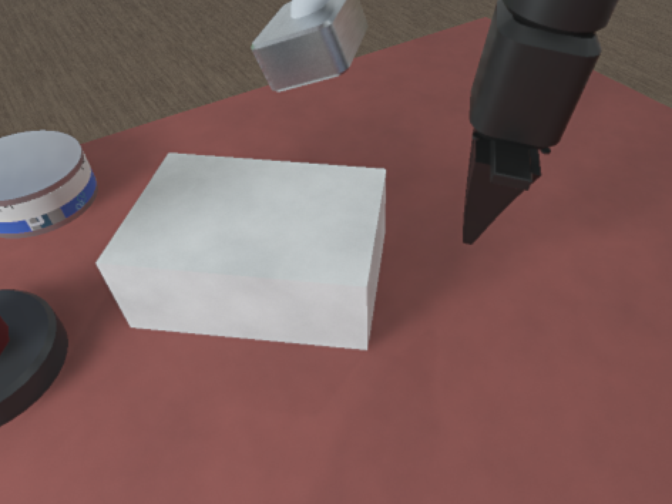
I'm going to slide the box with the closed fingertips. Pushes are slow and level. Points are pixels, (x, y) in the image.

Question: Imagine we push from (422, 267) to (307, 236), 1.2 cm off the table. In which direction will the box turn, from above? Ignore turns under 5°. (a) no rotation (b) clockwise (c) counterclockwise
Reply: c
